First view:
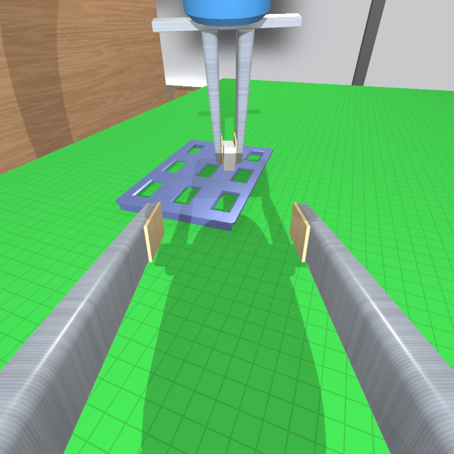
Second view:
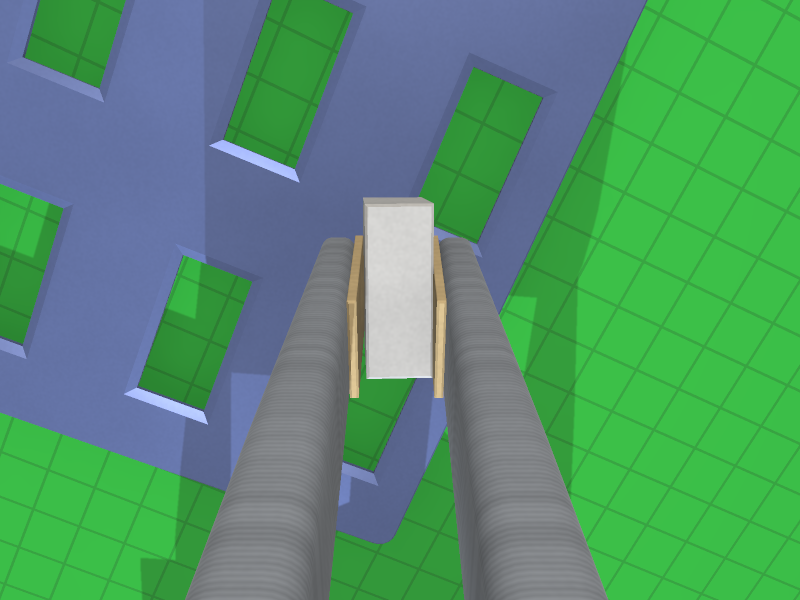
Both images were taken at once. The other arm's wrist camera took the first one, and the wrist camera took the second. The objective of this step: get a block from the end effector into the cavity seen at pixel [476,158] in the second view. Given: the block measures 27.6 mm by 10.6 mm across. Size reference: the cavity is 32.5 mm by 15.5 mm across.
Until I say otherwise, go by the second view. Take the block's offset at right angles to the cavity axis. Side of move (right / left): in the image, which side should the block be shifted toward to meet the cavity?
Right

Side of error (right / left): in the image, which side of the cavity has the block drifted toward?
Left

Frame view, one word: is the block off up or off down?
down

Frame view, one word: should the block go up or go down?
up

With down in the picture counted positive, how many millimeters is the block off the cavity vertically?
19.1 mm

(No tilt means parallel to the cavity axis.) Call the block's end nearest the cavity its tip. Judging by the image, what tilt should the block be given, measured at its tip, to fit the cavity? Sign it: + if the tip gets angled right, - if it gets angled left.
2°

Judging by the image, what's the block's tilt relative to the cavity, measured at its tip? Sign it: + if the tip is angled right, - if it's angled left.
-2°

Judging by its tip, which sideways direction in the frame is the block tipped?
Left

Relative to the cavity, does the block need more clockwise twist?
Yes.

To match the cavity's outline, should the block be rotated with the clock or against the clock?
with

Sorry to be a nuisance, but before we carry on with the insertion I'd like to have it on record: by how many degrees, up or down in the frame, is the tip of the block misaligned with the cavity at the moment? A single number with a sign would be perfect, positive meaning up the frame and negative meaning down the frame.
-5°

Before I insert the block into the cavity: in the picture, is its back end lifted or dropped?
Lifted
